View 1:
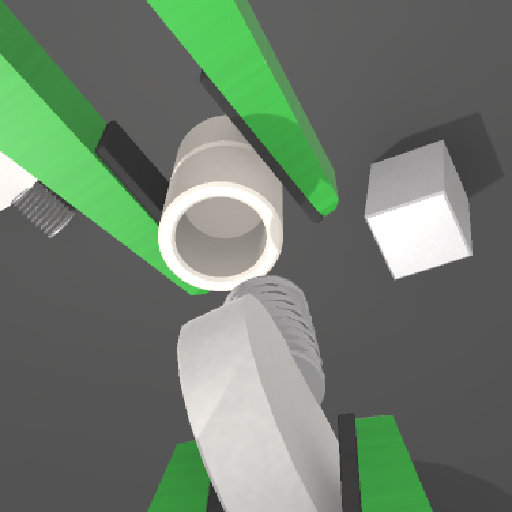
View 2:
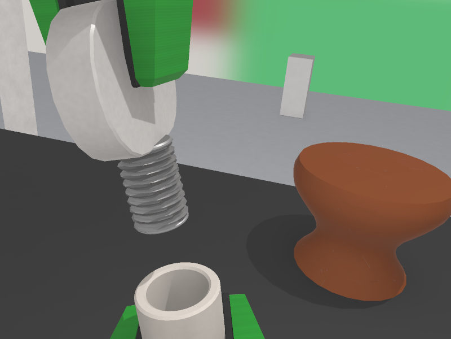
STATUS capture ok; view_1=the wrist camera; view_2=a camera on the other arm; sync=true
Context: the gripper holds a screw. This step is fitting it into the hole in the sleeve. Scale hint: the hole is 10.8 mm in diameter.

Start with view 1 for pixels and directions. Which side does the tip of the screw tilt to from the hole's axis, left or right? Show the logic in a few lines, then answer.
Tip at (264, 312)
20 mm back along its center line: (282, 429)
If it were straight, that would be at (261, 433)
The difference has a component of 20.2 px right
At about 10.99 px/mm, that's 20.2 / 10.99 = 1.8 mm
Its rear end leans asin(1.8 / 20) = 5° that way, so its tip points left
Final answer: Left
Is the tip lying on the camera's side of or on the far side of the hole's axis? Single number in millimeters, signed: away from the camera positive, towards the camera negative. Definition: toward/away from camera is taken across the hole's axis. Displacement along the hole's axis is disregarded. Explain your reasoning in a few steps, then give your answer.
View 1: tip at (264, 312), hole at (220, 239)
View 2: tip at (162, 221), hole at (177, 286)
Let g be the gap along the axis, d the offset away from view 1's camera, and s the offset to the right in view 1
s ≈ 5.5 mm
In view 1 it looks 7.6 mm out along the axis: 0.48 g + 0.88 d - 0.05 s = 7.6
In view 2 it looks 11.5 mm out along the axis: 0.79 g + 0.41 d + 0.46 s = 11.5
Solving: g = 9.4 mm, d = 3.8 mm
Final answer: 3.8
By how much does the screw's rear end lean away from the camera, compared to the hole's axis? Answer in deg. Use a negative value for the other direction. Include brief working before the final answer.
Tip at (264, 312)
20 mm back along its center line: (282, 429)
If it were straight, that would be at (261, 433)
The difference has a component of 4.0 px towards the camera
At about 8.95 px/mm, that's 4.0 / 8.95 = 0.4 mm
Its rear end leans asin(0.4 / 20) = 1° that way, so its tip points away from the camera
Final answer: -1
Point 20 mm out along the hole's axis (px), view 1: (209, 336)
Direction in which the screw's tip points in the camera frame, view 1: [-0.20, -0.33, 0.92]
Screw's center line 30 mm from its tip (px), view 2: (118, 45)
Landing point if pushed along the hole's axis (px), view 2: (169, 265)
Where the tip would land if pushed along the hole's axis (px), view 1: (265, 268)
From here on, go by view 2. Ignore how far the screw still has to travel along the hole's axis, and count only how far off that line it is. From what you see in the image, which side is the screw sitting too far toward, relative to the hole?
The left
